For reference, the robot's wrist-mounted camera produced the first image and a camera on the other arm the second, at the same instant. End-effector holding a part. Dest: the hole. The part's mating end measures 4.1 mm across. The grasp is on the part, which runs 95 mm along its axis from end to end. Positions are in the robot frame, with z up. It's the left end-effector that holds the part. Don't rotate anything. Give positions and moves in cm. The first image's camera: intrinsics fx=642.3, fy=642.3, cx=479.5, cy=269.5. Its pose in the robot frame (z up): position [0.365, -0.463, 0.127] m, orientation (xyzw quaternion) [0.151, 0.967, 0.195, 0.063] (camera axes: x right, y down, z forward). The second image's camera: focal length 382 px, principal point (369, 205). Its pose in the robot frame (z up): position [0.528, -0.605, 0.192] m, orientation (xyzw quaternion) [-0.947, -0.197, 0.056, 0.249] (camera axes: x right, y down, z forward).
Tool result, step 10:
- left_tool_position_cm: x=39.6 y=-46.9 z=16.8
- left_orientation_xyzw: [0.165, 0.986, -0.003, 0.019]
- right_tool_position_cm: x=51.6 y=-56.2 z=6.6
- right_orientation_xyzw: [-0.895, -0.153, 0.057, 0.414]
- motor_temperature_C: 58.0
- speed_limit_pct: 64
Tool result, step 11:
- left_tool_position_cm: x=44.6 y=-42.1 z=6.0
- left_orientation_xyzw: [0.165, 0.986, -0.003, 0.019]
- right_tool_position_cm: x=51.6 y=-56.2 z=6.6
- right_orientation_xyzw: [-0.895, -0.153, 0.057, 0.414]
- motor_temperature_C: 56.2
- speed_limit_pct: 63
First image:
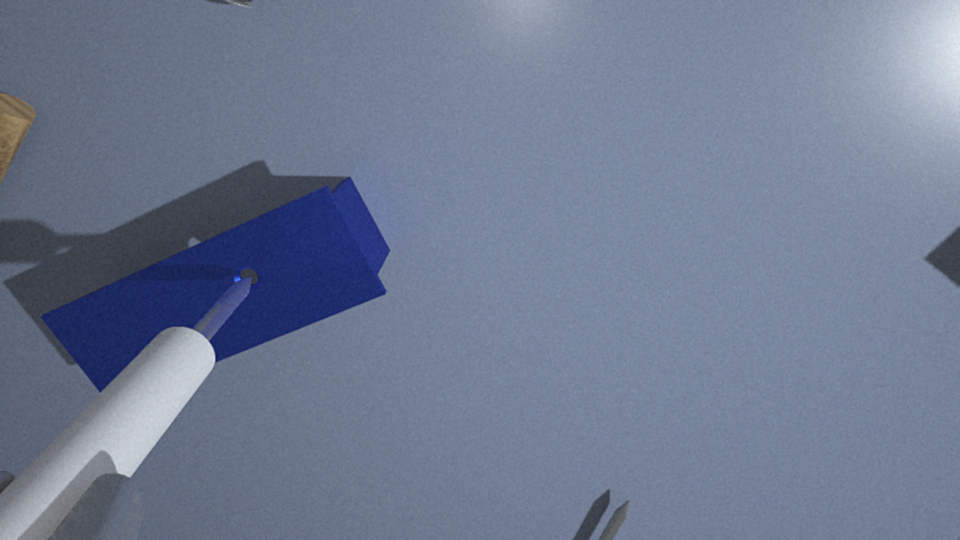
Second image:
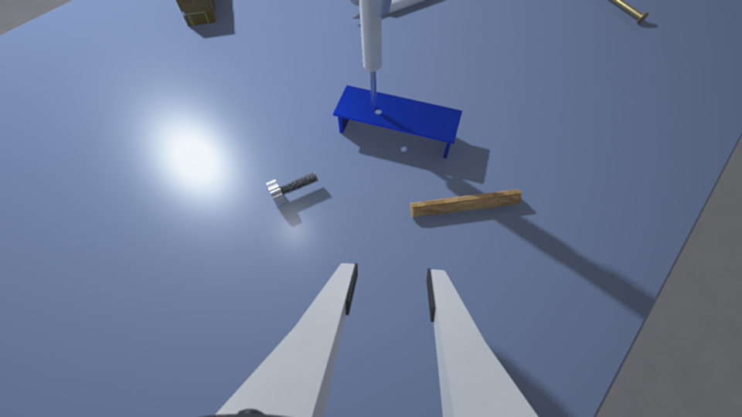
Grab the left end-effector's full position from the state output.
x=44.6 y=-42.1 z=6.0
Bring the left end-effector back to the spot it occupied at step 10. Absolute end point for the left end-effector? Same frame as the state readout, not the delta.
x=39.6 y=-46.9 z=16.8
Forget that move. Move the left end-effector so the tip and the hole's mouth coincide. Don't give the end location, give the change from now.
x=0.3 y=0.1 z=-0.3
